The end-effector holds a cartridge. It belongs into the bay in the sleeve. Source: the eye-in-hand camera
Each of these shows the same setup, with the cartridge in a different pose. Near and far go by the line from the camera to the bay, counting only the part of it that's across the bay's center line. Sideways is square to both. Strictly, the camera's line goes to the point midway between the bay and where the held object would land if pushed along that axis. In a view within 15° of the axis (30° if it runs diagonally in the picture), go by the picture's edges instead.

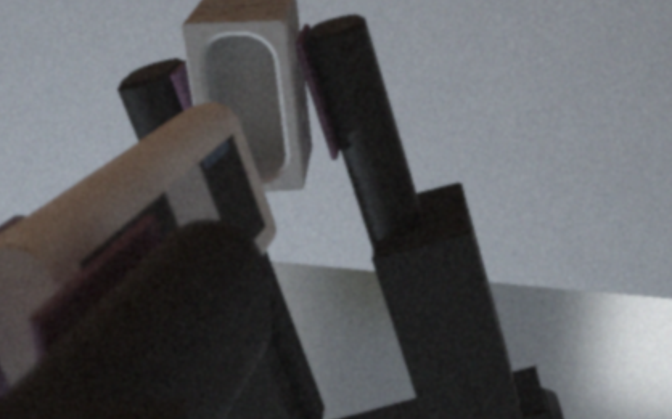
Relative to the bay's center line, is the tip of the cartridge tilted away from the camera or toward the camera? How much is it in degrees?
1 degree away

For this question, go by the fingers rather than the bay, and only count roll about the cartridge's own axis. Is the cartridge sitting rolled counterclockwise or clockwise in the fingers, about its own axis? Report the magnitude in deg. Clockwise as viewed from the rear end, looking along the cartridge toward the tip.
13 degrees counterclockwise

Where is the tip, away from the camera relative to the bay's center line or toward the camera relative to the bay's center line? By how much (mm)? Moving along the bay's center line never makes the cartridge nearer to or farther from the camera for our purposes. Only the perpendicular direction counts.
3 mm away

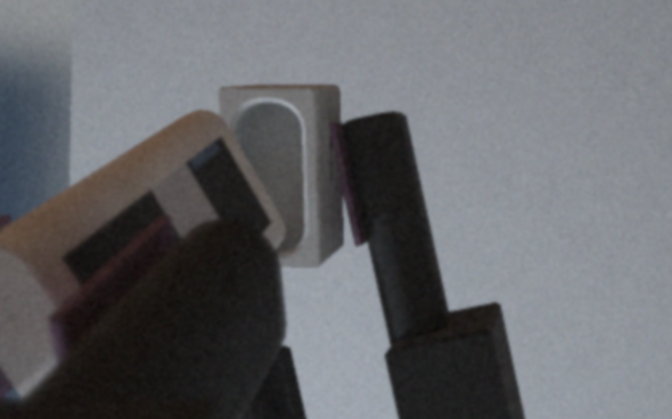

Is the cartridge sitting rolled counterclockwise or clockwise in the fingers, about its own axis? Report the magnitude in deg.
25 degrees counterclockwise

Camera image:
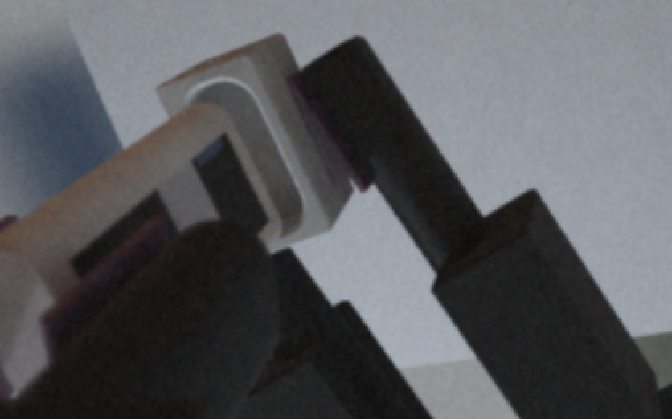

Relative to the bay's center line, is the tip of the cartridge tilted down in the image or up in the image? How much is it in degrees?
0 degrees

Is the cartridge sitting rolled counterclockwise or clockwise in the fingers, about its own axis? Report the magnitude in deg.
20 degrees counterclockwise

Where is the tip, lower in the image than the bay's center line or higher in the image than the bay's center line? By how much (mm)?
0 mm

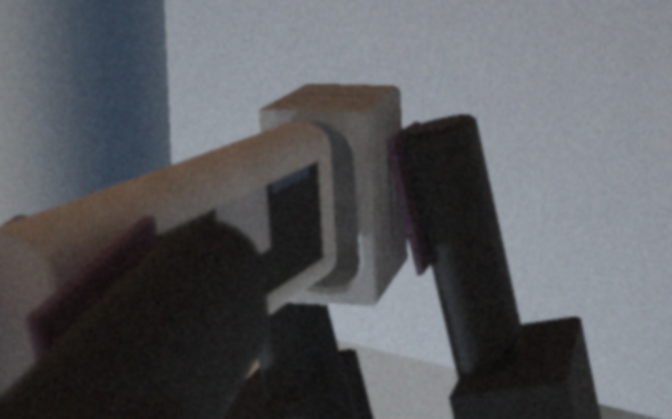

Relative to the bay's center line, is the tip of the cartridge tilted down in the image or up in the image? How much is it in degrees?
2 degrees down

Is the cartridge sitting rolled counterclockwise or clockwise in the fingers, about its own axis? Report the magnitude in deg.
1 degree clockwise

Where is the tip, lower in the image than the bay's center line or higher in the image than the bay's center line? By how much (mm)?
2 mm higher

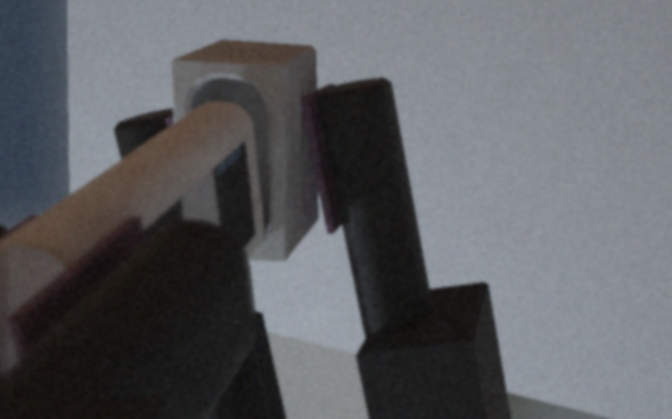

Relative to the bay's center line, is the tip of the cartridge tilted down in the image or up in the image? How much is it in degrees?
2 degrees up

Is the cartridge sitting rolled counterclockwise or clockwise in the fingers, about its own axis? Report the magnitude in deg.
0 degrees

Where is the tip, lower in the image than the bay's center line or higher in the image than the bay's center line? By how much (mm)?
2 mm lower

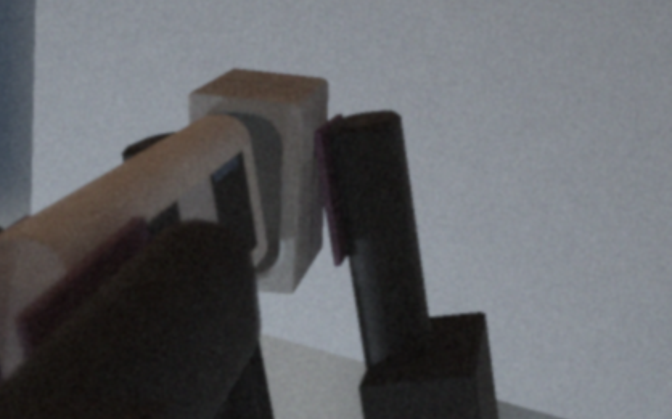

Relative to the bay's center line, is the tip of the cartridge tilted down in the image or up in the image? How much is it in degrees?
2 degrees down

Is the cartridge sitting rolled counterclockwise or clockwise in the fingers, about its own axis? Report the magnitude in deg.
4 degrees counterclockwise

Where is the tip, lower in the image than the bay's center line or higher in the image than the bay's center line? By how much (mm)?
1 mm higher

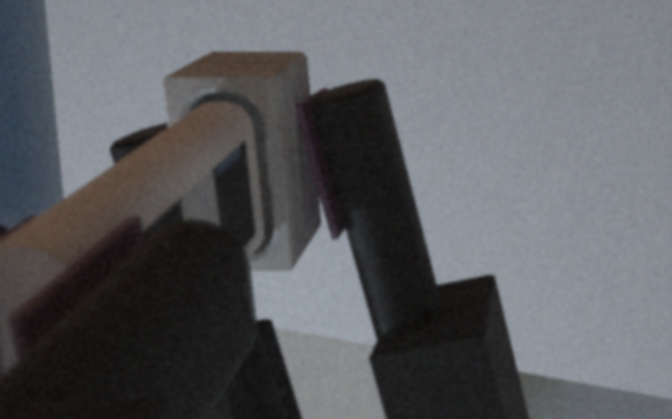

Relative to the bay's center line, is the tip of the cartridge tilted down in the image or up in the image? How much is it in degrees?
0 degrees

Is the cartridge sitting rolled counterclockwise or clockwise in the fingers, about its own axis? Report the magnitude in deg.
0 degrees

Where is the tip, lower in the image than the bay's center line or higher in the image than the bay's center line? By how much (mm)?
0 mm

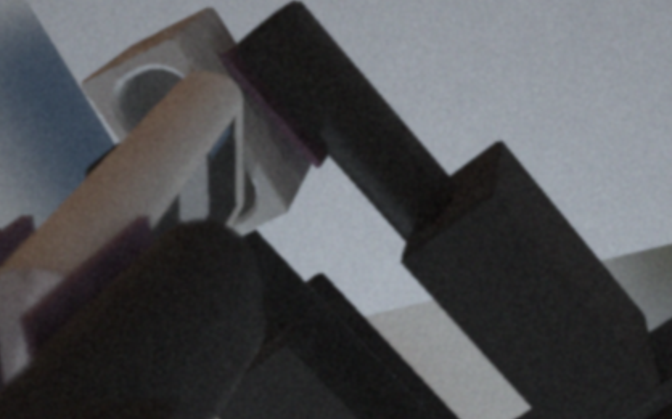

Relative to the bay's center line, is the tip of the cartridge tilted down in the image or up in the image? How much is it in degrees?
2 degrees up

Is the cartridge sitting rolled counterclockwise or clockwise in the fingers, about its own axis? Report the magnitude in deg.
8 degrees clockwise

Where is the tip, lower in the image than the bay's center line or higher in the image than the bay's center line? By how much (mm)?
1 mm higher
